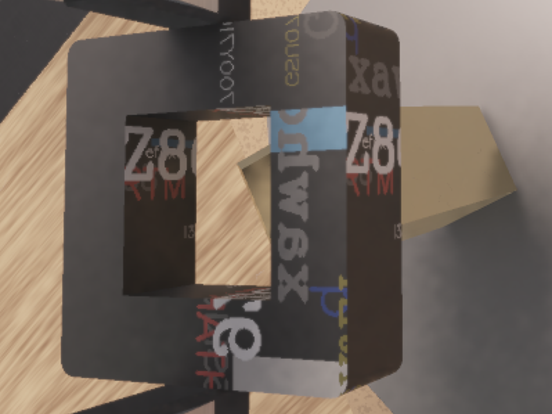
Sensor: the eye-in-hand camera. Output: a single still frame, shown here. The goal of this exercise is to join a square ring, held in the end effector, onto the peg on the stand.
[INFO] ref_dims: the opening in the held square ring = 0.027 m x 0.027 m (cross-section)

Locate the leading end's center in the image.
[261, 200]
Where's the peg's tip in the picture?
[302, 196]
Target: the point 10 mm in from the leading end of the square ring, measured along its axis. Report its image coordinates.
[216, 202]
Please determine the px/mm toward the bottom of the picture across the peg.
5.8
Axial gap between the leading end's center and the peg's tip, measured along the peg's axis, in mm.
9.5 mm
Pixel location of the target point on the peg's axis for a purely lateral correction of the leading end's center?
[267, 202]
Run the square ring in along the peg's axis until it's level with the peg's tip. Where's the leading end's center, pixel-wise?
[297, 194]
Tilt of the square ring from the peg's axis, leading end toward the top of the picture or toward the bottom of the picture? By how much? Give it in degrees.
5° down
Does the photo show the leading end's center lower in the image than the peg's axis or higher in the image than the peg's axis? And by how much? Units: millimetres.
0.4 mm higher
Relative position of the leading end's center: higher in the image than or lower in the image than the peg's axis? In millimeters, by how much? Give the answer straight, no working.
0.4 mm higher
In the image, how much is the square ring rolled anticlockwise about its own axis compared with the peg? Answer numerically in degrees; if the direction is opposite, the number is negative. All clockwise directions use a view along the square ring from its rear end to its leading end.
-23
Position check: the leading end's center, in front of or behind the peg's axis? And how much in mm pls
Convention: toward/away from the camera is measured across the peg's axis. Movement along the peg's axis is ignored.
1.0 mm behind
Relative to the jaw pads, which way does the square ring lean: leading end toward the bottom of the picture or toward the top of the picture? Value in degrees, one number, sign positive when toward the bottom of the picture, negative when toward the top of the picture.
0
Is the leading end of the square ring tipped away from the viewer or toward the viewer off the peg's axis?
toward
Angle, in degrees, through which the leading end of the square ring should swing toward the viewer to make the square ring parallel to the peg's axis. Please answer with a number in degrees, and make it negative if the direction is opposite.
-2
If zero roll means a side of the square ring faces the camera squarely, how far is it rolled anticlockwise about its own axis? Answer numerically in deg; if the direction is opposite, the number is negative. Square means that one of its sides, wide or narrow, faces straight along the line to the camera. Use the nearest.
-1
